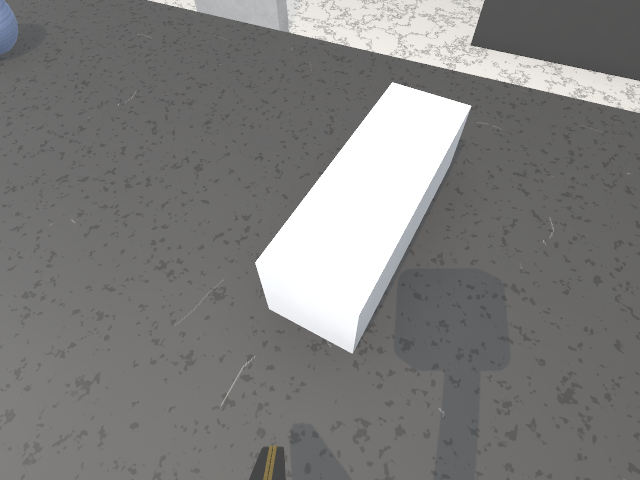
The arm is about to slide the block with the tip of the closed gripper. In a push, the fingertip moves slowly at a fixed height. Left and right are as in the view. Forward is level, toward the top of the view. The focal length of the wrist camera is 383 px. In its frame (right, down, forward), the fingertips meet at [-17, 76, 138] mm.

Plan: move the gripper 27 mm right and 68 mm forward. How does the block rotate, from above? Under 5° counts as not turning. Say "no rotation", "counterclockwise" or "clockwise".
no rotation

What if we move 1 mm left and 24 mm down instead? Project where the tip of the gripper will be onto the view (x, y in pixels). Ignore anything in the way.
[276, 458]
